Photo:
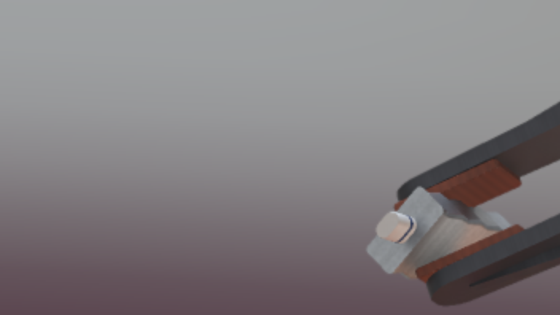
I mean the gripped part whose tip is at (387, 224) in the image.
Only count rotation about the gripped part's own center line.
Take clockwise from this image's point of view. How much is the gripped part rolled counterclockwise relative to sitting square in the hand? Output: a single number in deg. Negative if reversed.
23
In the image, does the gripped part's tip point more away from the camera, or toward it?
Toward
